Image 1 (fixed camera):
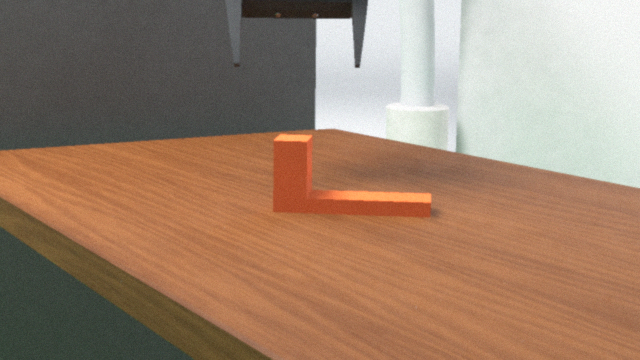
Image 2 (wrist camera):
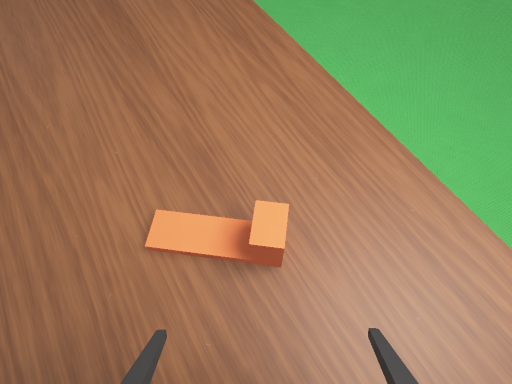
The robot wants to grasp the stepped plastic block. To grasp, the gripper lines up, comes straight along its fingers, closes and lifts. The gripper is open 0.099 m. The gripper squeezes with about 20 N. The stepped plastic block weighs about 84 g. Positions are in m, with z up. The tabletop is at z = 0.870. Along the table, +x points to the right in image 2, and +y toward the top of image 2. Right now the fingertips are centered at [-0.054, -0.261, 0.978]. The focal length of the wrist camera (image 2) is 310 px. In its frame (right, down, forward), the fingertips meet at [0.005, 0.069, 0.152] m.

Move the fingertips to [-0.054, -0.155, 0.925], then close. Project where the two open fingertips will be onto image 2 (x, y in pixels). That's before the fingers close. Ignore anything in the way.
[203, 192] and [327, 190]

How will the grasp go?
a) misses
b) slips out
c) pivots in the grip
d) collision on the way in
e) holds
a

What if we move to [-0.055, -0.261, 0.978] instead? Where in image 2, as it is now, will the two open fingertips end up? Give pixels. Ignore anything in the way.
[164, 333] and [365, 331]

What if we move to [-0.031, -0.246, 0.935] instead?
[224, 310] and [381, 309]

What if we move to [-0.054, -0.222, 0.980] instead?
[175, 254] and [357, 252]

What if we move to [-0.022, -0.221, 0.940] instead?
[238, 269] and [390, 267]

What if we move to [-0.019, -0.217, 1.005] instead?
[236, 229] and [445, 226]

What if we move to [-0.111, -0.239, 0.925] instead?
[110, 301] and [255, 300]

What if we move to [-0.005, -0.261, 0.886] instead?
[266, 339] and [399, 339]

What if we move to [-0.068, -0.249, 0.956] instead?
[156, 311] and [328, 309]
